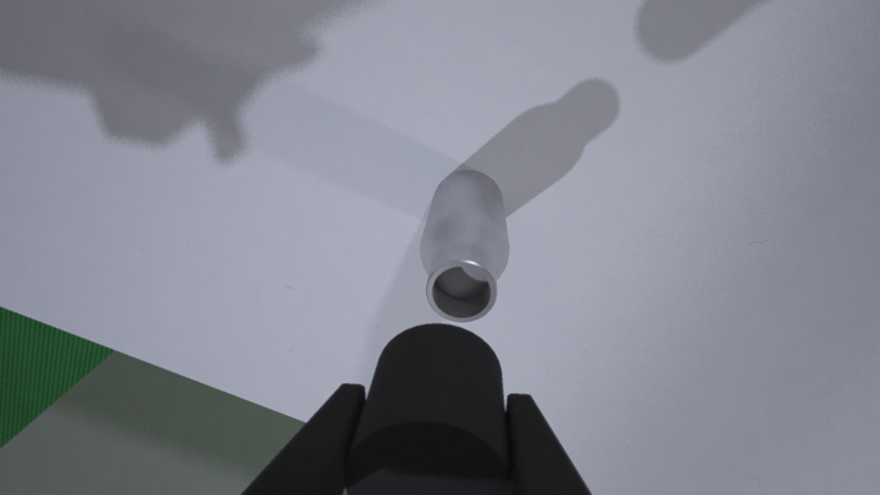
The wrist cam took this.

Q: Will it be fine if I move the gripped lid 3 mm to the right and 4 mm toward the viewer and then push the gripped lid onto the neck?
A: No. That move goes the wrong way. Move the gripped lid 3 mm to the right and 4 mm away from the viewer. Then guide it straight on.
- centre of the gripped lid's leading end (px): (439, 376)
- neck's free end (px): (461, 292)
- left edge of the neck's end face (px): (427, 289)
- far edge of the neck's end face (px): (458, 322)
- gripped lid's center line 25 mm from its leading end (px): (427, 480)
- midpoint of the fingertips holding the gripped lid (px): (435, 403)
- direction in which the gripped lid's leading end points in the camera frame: [0.06, -0.38, 0.92]
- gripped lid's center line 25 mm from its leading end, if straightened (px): (426, 482)
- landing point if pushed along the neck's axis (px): (451, 278)
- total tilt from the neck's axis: 1°
